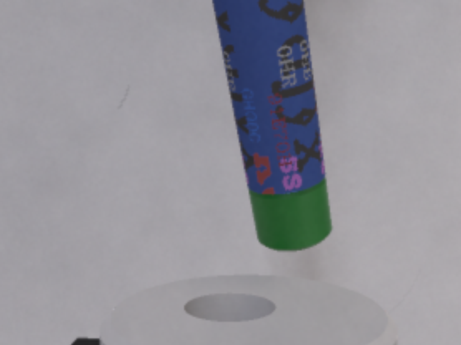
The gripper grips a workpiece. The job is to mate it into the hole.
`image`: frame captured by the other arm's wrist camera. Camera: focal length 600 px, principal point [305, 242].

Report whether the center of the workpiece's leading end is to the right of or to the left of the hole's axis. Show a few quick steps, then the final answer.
Leading end at [295, 236], hole at [230, 306]
Gap along the axis ≈ 10.4 mm
Pushed straight in, it lands at [293, 284]
Its miss has a component of 62.6 px to the right
Scale that way ≈ 5.12 px/mm
Offset = 62.6 / 5.12 = 12.2 mm
Answer: right

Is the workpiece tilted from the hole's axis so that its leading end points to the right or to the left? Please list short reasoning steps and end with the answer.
Leading end at [295, 236]
30 mm back along its center line: [272, 90]
If it were straight, that would be at [300, 85]
The difference has a component of 29.1 px to the left
At about 5.29 px/mm, that's 29.1 / 5.29 = 5.5 mm
Its back end leans asin(5.5 / 30) = 11° that way, so its leading end points to the right
Answer: right

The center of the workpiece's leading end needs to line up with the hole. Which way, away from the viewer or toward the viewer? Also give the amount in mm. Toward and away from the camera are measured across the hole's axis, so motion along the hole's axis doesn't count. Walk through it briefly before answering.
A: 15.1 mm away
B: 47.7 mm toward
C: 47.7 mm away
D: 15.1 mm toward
Leading end at [295, 236], hole at [230, 306]
Gap along the axis ≈ 10.4 mm
Pushed straight in, it lands at [293, 284]
Its miss has a component of 22.7 px away from the viewer
Scale that way ≈ 1.5 px/mm
Offset = 22.7 / 1.5 = 15.1 mm
Answer: D

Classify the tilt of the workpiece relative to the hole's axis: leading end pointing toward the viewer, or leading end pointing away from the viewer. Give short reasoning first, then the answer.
If it were straight, the workpiece would be seen about 79° from end-on
It's seen about 64° from end-on
Its back end leans 79 - 64 = 15° toward the viewer, so its leading end points away from the viewer
Answer: away
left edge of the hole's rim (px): [184, 305]
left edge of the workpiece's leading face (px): [262, 240]
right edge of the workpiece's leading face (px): [327, 231]
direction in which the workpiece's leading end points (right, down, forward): [0.13, 0.89, 0.44]
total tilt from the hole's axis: 18°
